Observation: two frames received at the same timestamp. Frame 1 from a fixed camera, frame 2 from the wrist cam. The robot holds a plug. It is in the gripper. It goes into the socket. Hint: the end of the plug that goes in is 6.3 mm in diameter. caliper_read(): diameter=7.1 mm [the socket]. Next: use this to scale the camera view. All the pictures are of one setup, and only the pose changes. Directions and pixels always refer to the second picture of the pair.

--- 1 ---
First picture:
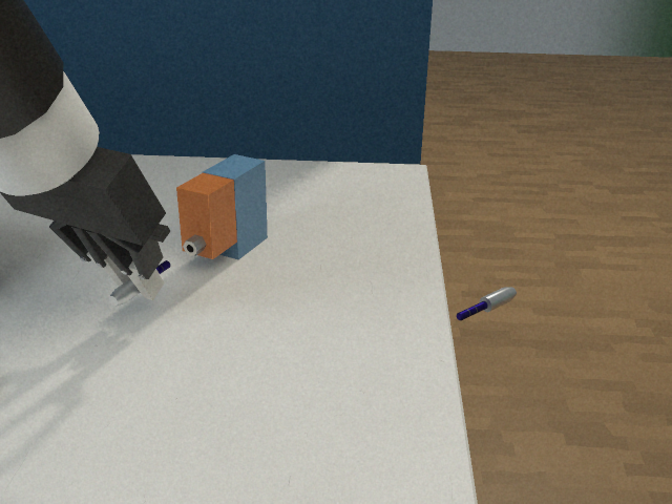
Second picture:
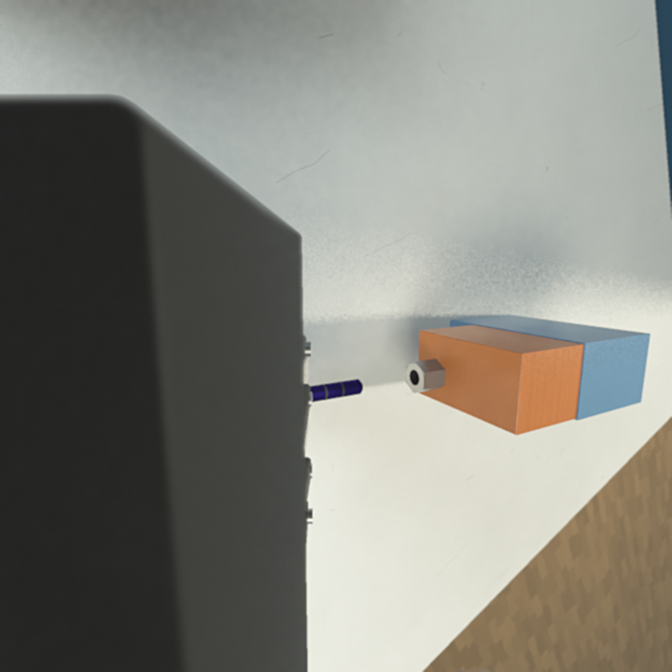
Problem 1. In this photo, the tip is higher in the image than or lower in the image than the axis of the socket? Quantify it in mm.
0 mm

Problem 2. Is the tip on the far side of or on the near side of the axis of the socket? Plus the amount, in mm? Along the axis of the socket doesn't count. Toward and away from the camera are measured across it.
0 mm
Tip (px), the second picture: (360, 386)
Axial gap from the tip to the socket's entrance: 28 mm

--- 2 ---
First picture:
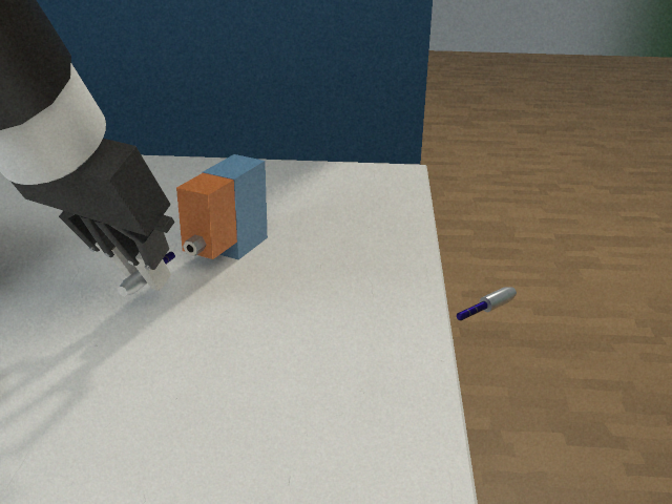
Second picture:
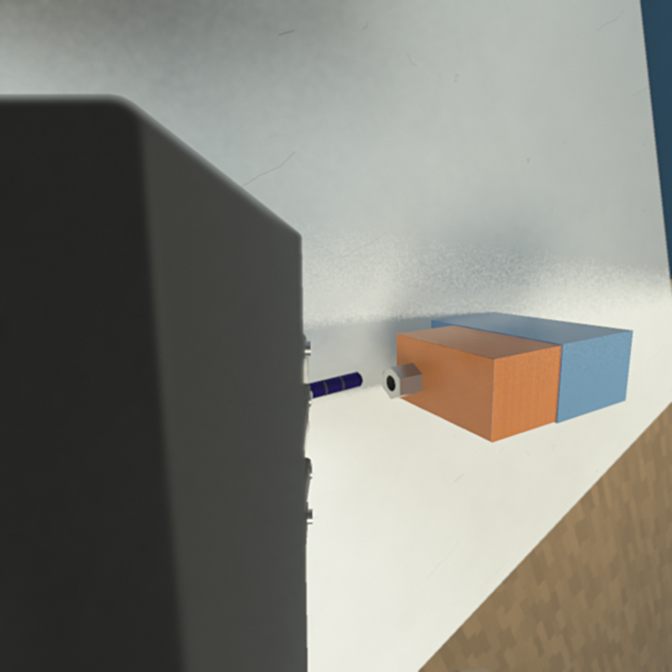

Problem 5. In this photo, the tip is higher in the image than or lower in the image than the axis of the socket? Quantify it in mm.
Higher, 4 mm

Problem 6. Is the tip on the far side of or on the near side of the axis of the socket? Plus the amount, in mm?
Near side, 3 mm
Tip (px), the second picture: (360, 378)
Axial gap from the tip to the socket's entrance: 16 mm
